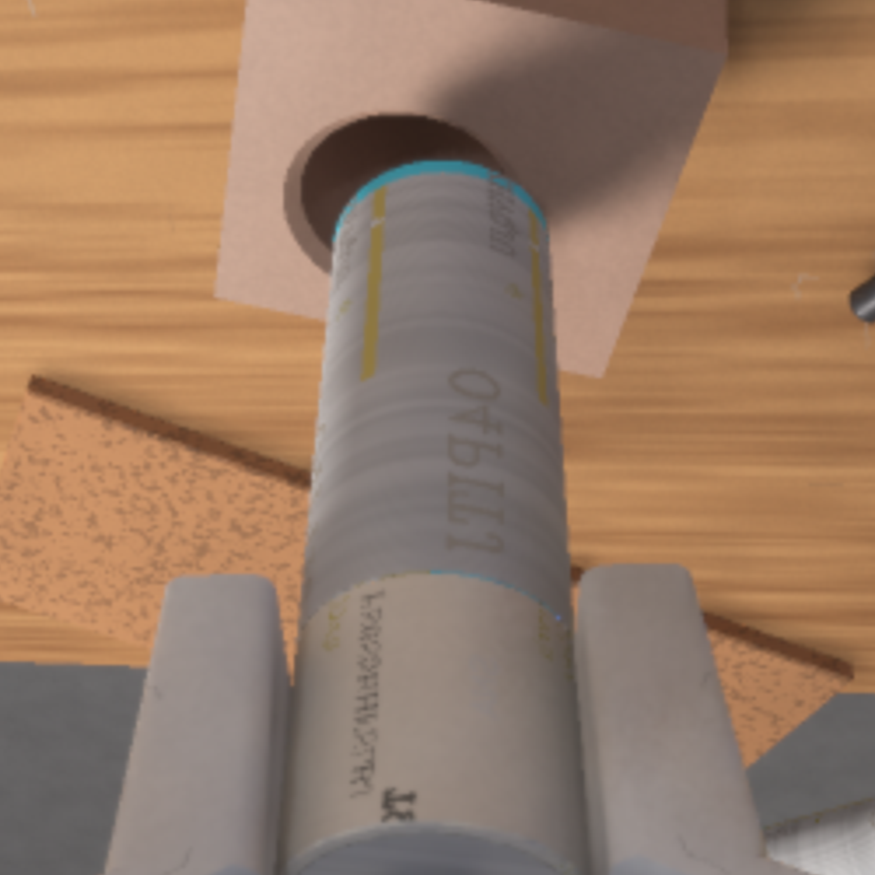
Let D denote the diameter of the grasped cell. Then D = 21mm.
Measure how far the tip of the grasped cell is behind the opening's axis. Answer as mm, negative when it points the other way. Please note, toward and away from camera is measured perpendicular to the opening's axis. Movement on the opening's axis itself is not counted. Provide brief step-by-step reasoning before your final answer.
Tip at (441, 247), opening at (404, 211)
Gap along the axis ≈ 9.4 mm
Pushed straight in, it lands at (451, 186)
Its miss has a component of 32.6 px toward the viewer
Scale that way ≈ 7.58 px/mm
Offset = 32.6 / 7.58 = 4.3 mm
=> -4.3
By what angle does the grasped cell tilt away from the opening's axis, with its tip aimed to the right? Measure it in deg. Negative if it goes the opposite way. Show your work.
Tip at (441, 247)
50 mm back along its center line: (435, 662)
If it were straight, that would be at (372, 677)
The difference has a component of 58.4 px to the right
At about 13.28 px/mm, that's 58.4 / 13.28 = 4.4 mm
Its tail end leans asin(4.4 / 50) = 5° that way, so its tip points to the left
=> -5
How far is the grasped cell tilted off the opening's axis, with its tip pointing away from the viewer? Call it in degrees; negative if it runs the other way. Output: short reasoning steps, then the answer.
If it were straight, the grasped cell would be seen about 41° from end-on
It's seen about 38° from end-on
Its tail end leans 41 - 38 = 3° toward the viewer, so its tip points away from the viewer
=> 3
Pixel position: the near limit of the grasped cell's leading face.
(457, 158)
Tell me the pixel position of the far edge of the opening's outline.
(391, 289)
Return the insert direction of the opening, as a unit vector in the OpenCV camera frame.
[0.13, -0.73, 0.67]
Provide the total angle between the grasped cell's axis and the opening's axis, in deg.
6°
